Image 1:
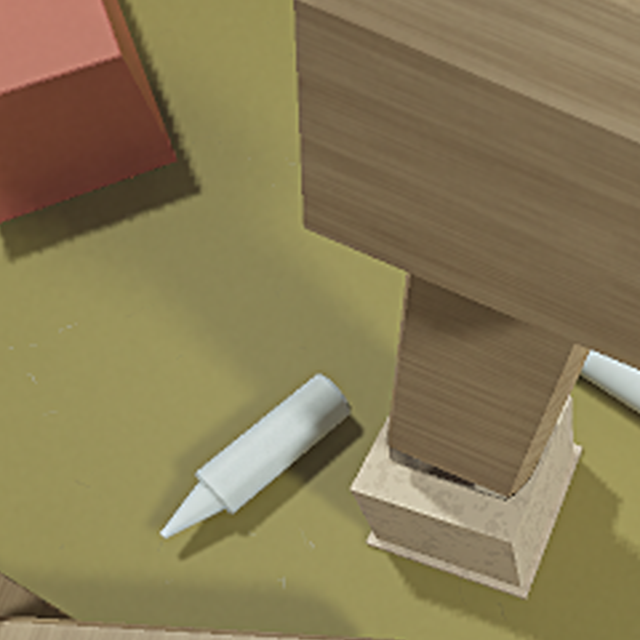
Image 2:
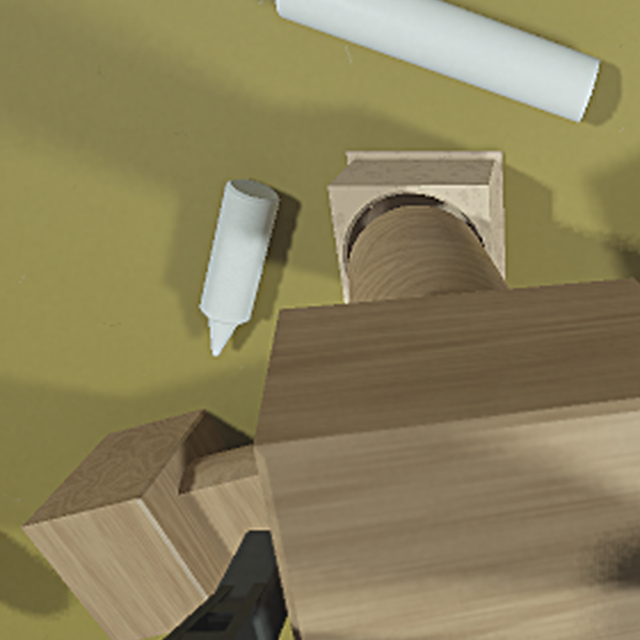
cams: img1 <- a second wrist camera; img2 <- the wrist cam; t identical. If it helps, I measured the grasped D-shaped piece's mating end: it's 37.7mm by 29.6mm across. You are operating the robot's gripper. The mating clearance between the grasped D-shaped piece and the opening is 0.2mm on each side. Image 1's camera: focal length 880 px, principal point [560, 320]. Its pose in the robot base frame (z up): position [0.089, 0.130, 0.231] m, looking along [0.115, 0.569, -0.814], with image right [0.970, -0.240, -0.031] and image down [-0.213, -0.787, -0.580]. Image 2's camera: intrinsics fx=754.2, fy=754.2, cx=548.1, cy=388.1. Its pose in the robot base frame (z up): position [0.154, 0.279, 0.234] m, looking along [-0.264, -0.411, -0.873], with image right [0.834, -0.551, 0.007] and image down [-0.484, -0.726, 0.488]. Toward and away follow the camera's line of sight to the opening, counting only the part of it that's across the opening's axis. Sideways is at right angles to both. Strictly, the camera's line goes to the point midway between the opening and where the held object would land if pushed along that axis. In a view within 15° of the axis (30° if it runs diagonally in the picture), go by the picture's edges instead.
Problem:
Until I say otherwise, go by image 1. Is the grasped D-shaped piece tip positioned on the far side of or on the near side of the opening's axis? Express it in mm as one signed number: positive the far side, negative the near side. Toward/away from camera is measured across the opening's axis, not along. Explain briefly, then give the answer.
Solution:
Image 1: tip at [465, 435], opening at [464, 440]
Image 2: tip at [419, 274], opening at [415, 262]
Let g be the gap along the axis, d the offset away from image 1's camera, and s the offset to the right in image 1
s ≈ 0.8 mm
In image 1 it looks 1.1 mm out along the axis: 0.48 g + 0.88 d = 1.1
In image 2 it looks 2.6 mm out along the axis: 0.37 g - 0.44 d - 0.82 s = 2.6
Solving: g = 6.2 mm, d = -2.2 mm
=> -2.2

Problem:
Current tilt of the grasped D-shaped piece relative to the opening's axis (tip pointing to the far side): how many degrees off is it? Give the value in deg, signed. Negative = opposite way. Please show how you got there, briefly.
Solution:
Tip at [465, 435]
50 mm back along its center line: [497, 326]
If it were straight, that would be at [436, 316]
The difference has a component of 20.2 px to the near side
At about 4.07 px/mm, that's 20.2 / 4.07 = 5.0 mm
Its rear end leans asin(5.0 / 50) = 6° that way, so its tip points to the far side
=> 6
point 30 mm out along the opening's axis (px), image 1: [448, 377]
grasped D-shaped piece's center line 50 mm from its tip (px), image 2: [441, 344]
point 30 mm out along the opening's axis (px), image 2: [397, 304]
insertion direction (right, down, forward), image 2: [-0.01, -0.49, 0.87]
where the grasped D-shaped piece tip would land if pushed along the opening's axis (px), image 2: [422, 266]
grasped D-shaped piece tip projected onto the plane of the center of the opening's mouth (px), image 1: [468, 446]

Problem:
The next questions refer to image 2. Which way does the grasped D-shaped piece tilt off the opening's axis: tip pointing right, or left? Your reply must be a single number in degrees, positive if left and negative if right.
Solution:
11

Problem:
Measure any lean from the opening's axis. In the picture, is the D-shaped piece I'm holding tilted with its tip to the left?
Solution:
Yes
